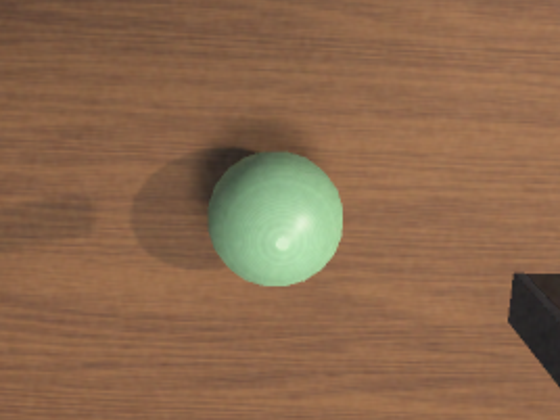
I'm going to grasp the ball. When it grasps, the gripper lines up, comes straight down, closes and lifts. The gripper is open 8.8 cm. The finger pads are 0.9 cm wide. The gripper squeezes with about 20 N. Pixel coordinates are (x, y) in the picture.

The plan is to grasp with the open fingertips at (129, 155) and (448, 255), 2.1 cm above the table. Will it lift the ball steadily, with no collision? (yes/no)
yes
